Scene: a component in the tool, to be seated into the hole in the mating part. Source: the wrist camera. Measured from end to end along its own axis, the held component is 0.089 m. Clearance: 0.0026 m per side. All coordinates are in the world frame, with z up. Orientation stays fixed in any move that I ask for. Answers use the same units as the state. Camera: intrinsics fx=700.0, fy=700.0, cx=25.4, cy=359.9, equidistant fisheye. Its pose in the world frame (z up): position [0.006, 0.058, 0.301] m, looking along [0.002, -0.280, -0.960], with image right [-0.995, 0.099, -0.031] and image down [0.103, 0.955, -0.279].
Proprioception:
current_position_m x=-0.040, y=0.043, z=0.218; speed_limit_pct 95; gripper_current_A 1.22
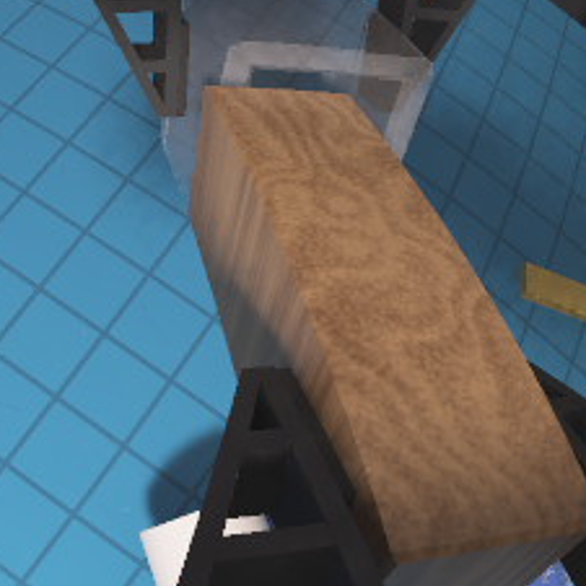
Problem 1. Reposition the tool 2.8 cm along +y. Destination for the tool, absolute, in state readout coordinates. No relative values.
x=-0.040, y=0.071, z=0.218
